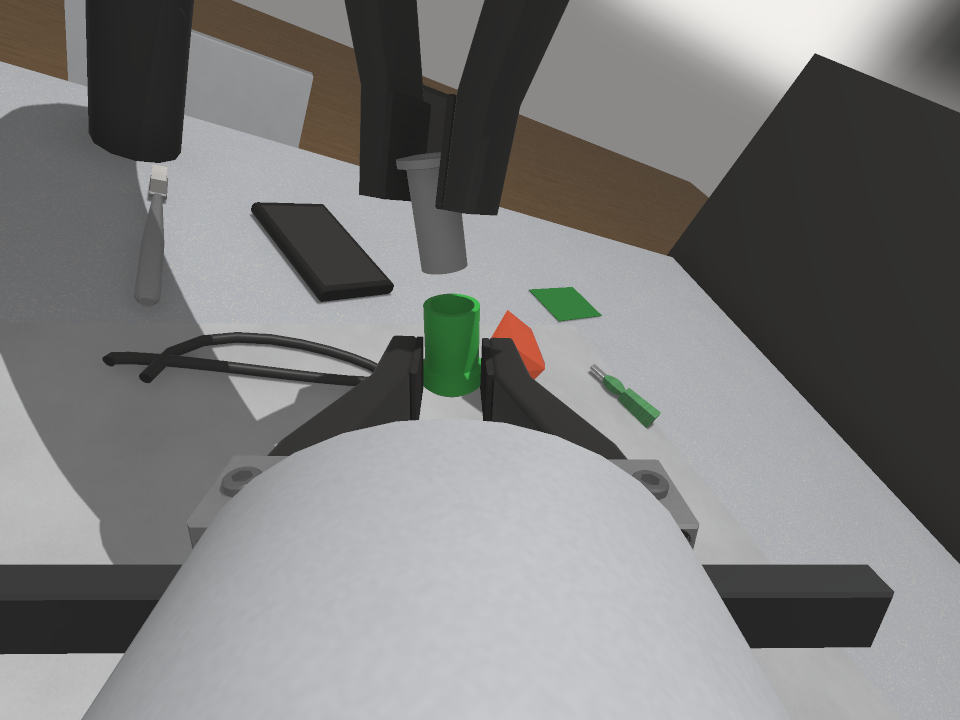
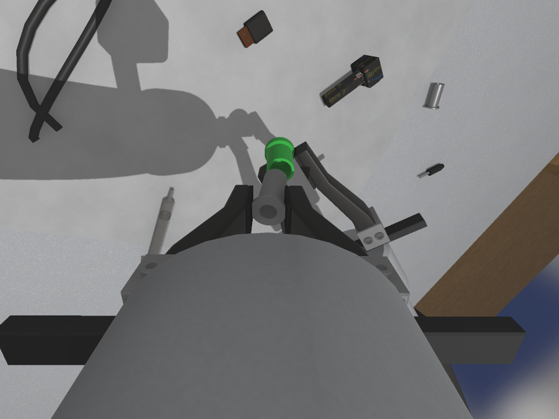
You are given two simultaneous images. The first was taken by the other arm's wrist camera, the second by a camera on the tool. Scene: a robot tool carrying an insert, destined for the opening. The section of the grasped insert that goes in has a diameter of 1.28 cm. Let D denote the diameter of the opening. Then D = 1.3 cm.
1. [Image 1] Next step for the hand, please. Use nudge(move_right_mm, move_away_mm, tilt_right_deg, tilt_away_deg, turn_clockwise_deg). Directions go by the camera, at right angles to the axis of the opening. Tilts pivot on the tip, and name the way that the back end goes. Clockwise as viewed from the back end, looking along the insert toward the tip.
nudge(1.9, -2.3, 6, -4, 0)
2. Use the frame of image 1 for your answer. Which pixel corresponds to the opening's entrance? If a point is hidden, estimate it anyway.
(451, 304)
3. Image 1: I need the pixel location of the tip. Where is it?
(444, 267)
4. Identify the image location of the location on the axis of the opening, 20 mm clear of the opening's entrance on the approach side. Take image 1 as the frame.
(451, 235)
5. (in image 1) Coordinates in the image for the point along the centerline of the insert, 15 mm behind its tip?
(437, 212)
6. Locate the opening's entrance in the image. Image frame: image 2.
(280, 170)
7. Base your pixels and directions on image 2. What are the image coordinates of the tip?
(275, 178)
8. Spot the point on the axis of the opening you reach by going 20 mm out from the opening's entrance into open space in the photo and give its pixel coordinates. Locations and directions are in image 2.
(281, 190)
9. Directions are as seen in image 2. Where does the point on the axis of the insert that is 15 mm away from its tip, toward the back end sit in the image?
(272, 194)
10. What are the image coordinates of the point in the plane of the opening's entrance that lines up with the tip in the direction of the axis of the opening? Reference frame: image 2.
(275, 169)
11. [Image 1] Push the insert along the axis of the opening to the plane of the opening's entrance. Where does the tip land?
(445, 301)
